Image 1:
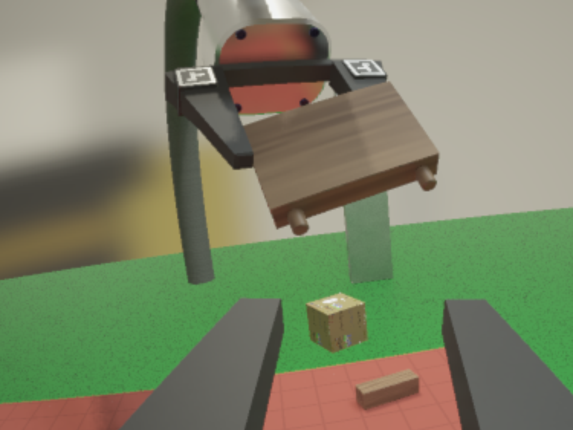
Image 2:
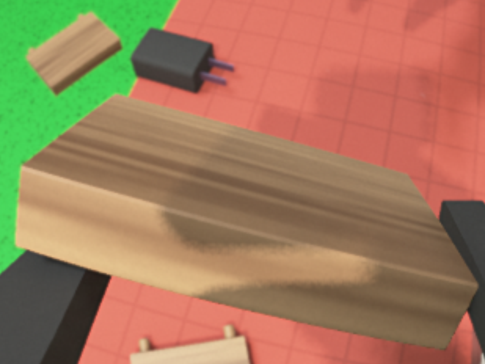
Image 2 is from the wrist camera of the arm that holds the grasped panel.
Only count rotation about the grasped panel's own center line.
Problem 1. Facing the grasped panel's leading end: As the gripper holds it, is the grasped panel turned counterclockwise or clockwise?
counterclockwise
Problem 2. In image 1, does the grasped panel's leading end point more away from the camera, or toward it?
toward
